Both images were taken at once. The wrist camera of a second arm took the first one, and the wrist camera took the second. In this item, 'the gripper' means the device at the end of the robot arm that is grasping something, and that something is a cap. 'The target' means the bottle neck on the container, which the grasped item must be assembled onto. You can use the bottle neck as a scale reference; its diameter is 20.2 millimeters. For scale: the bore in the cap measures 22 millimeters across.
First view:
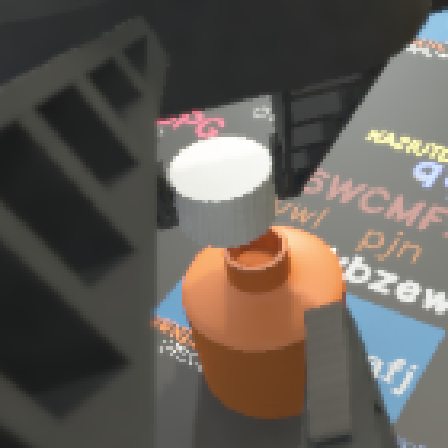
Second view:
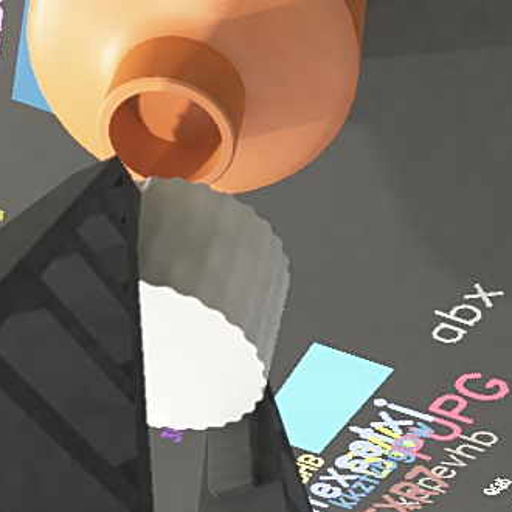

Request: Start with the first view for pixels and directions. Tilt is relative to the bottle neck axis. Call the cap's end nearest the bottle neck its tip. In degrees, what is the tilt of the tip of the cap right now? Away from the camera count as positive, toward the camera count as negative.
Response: -3°
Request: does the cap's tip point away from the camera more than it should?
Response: no
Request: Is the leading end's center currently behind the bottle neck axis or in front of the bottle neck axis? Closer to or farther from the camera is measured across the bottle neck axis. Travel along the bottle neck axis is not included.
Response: In front
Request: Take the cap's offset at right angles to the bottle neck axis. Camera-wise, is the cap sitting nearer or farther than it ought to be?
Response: nearer
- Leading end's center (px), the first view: x=227, y=214
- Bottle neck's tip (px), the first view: x=254, y=246
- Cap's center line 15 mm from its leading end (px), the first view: x=220, y=172
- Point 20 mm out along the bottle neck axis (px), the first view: x=245, y=198
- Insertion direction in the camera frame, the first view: [0.14, 0.69, 0.71]
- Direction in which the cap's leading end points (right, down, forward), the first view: [0.12, 0.73, 0.67]
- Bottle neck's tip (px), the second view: x=165, y=140
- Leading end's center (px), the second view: x=183, y=260
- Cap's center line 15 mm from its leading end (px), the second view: x=152, y=349
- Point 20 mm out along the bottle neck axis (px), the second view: x=133, y=238
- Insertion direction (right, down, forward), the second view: [0.20, -0.75, 0.63]
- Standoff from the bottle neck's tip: 19 mm
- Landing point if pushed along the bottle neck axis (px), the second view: x=208, y=164
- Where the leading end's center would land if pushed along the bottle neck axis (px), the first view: x=237, y=259
